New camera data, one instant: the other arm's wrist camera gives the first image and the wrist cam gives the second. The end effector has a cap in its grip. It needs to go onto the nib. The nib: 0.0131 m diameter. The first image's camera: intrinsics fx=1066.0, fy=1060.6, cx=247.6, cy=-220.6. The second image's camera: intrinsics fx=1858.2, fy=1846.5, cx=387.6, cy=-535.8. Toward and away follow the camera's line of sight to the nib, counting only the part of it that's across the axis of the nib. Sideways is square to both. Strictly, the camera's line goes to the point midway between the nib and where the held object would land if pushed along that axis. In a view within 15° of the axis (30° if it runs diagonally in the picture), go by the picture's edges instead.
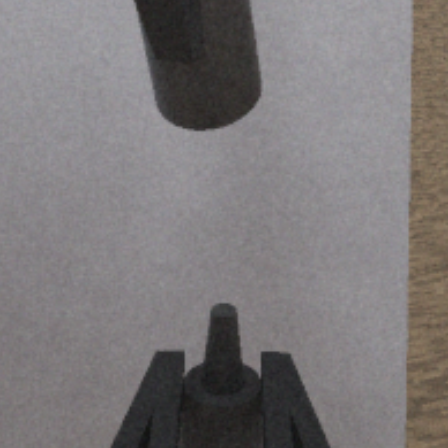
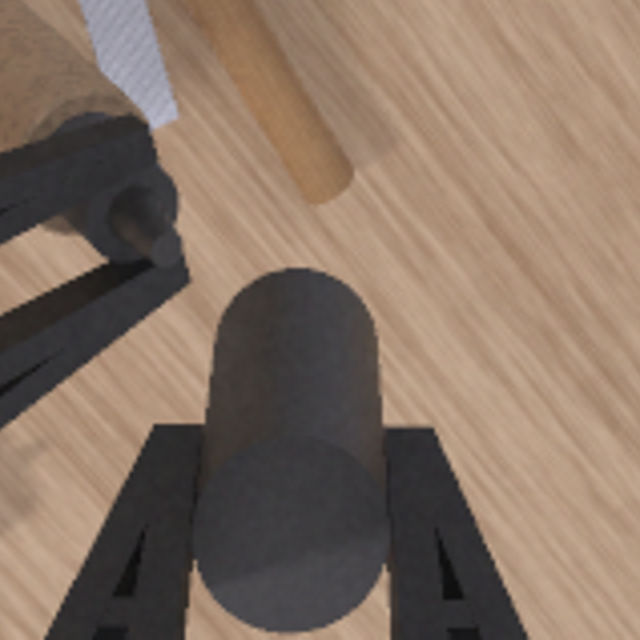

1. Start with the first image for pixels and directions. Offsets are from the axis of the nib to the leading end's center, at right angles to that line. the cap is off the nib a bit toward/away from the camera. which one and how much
away, 1 mm
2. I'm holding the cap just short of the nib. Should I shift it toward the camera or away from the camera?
I should shift it toward the camera.
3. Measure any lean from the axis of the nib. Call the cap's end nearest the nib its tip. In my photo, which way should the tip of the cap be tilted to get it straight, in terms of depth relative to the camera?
Toward the camera
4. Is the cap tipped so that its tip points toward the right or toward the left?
Its tip points toward the right.
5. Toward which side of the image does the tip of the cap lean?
Right
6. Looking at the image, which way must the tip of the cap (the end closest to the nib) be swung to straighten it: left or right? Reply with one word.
left
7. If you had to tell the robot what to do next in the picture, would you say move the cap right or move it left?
I'd say move it right.
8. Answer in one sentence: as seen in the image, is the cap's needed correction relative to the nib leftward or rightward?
Its needed correction is rightward.
